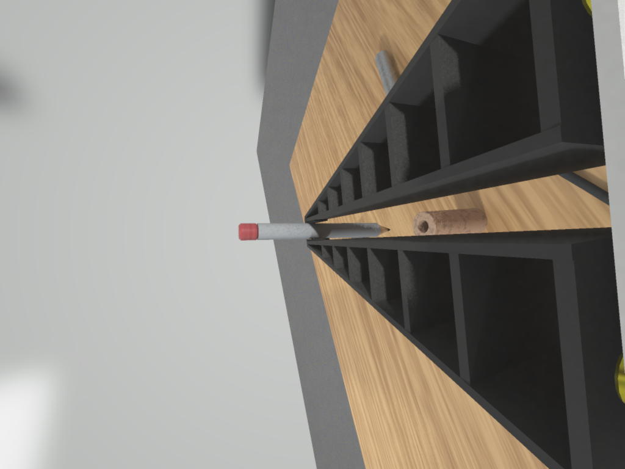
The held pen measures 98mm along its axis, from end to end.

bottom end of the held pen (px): (389, 229)
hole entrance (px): (423, 226)
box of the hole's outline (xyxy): [418, 219, 428, 232]
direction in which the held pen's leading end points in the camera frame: [0.93, -0.02, 0.36]
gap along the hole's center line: 41.3 mm
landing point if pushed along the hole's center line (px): (435, 225)
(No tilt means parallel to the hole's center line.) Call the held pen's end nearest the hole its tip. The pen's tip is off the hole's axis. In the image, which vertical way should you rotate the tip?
Up
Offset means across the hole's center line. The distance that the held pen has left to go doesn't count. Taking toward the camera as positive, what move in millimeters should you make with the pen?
-11.8 mm
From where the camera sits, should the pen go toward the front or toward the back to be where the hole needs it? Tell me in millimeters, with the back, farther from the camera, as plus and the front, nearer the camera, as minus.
+11.8 mm
